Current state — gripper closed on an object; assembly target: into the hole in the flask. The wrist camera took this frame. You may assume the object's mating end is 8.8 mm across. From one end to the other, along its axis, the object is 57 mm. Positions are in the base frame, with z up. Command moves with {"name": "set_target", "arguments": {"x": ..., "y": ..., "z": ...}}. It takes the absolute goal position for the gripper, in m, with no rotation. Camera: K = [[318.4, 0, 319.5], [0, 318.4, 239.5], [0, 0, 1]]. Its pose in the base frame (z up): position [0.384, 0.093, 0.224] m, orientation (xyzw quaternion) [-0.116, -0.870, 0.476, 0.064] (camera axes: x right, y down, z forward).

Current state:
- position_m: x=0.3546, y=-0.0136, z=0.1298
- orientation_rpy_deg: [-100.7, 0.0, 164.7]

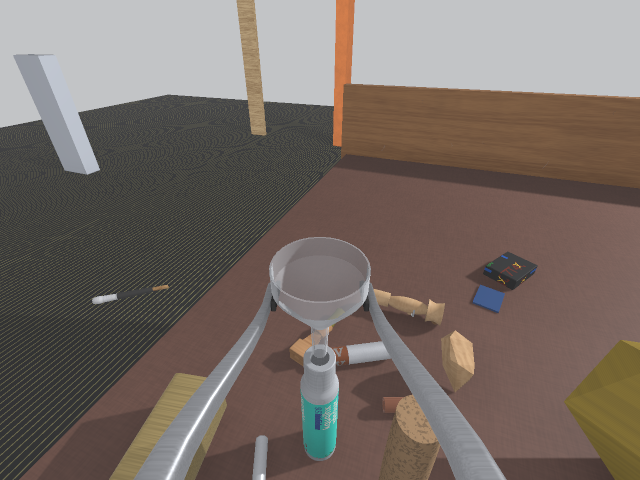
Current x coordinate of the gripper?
0.3546 m

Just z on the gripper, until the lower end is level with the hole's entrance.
{"name": "set_target", "arguments": {"x": 0.3546, "y": -0.0136, "z": 0.1275}}
